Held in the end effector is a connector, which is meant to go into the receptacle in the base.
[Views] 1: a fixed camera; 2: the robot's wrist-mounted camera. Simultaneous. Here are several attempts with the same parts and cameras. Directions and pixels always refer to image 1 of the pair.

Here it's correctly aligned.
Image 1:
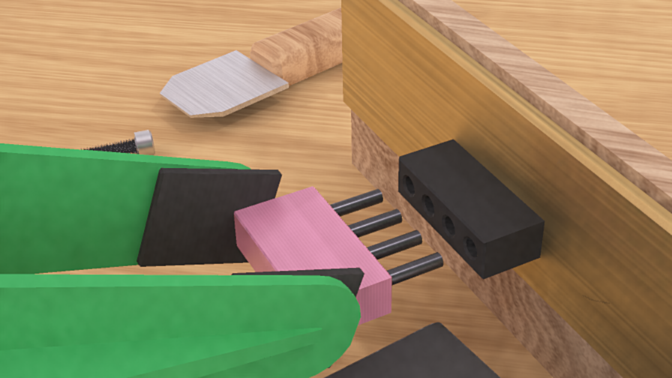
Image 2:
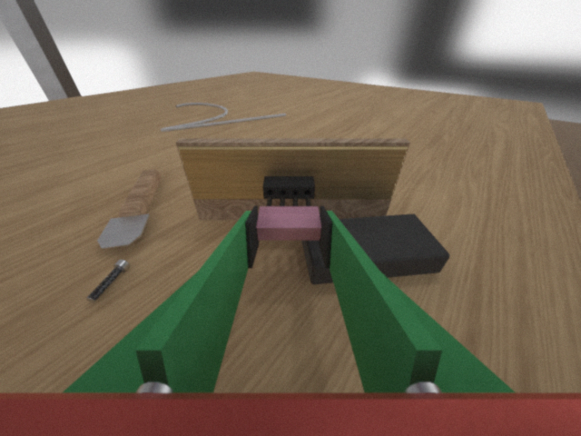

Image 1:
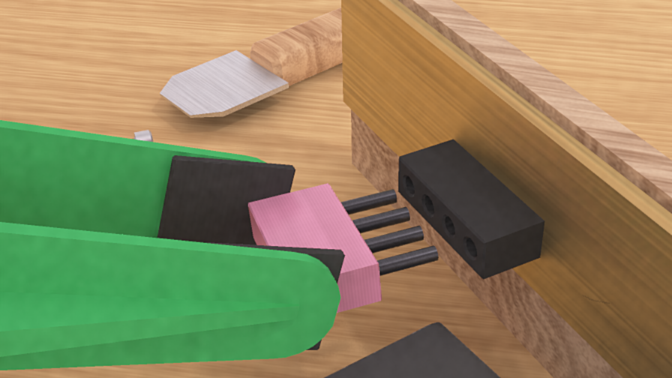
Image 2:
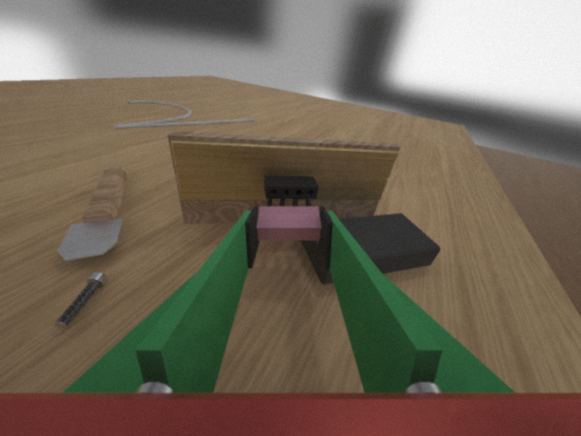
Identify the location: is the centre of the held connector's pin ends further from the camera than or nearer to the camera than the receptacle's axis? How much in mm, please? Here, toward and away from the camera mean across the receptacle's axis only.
4 mm further
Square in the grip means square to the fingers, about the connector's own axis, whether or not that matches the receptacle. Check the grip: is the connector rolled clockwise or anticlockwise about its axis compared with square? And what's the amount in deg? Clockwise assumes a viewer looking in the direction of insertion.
0°
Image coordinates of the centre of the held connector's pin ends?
[414, 223]
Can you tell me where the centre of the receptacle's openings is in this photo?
[438, 215]
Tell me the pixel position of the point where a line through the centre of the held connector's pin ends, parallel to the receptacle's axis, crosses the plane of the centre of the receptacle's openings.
[430, 217]

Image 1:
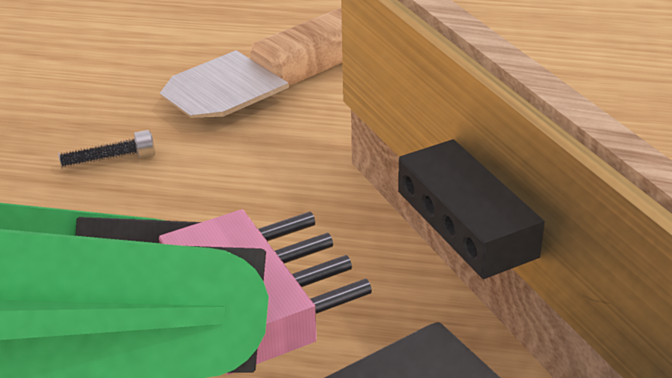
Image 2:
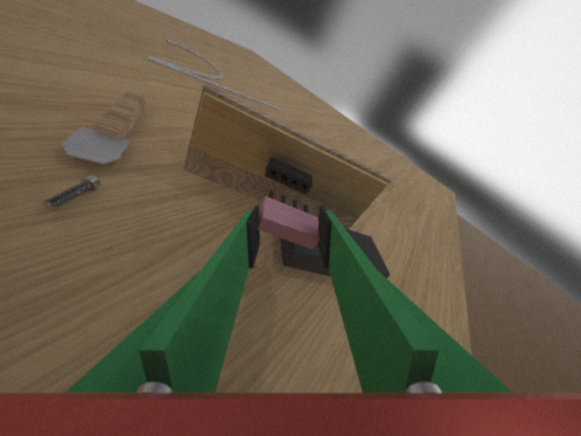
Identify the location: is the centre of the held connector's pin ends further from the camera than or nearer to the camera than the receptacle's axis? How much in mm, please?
0 mm
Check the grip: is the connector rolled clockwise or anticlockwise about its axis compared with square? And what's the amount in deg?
27° clockwise
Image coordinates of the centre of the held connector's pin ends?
[338, 250]
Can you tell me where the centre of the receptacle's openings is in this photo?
[438, 215]
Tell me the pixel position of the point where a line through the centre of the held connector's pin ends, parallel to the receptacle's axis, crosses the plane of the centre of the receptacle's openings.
[438, 216]
